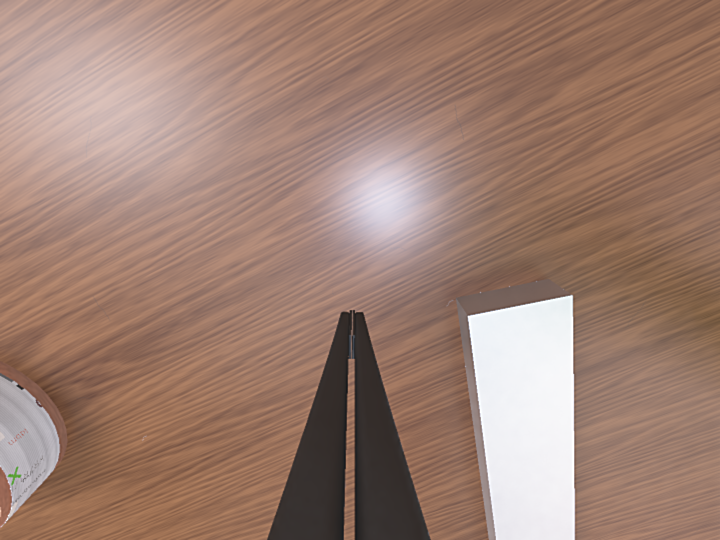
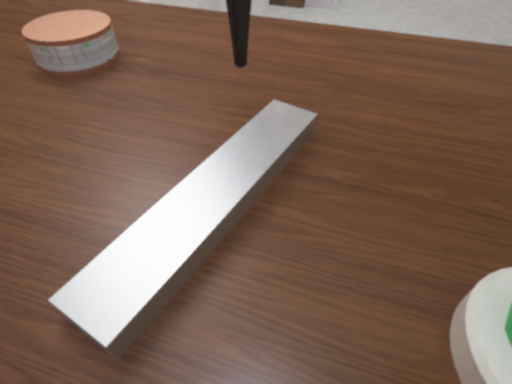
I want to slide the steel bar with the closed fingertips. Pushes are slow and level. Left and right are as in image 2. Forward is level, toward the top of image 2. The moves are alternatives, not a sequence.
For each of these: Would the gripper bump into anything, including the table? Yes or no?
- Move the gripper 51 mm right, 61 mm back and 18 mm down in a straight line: Yes
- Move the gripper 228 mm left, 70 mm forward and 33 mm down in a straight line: Yes
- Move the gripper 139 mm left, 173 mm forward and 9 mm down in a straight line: No
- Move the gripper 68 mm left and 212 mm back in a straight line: No
